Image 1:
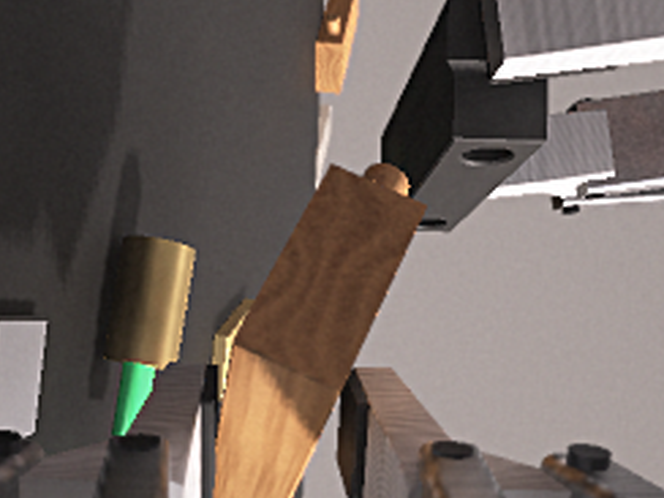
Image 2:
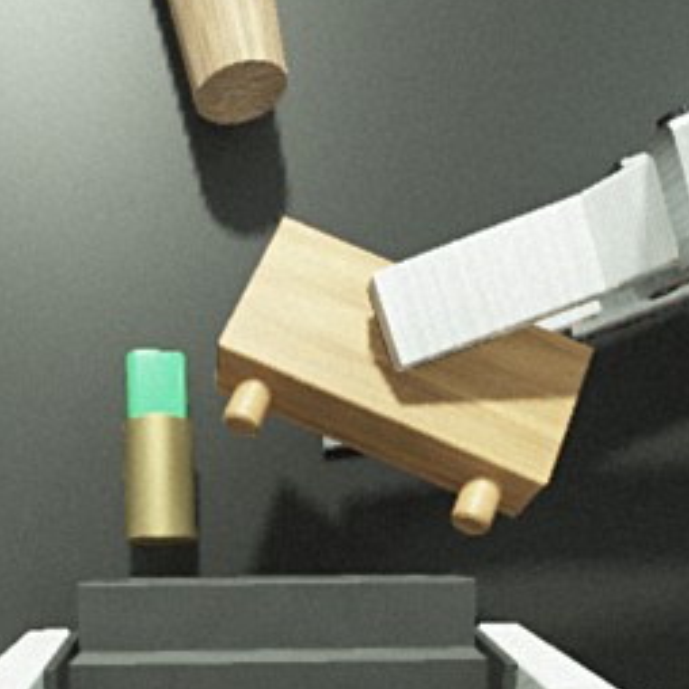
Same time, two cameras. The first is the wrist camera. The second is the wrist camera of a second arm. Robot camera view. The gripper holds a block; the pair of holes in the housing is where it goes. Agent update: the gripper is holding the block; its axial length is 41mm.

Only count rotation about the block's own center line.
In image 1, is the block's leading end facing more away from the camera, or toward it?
away

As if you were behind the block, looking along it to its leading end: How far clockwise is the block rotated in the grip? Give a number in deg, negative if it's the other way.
6

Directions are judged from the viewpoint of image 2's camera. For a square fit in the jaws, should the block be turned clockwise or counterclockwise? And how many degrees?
clockwise, 6 degrees

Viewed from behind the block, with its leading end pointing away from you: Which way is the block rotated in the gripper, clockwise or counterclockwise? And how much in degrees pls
clockwise, 6 degrees
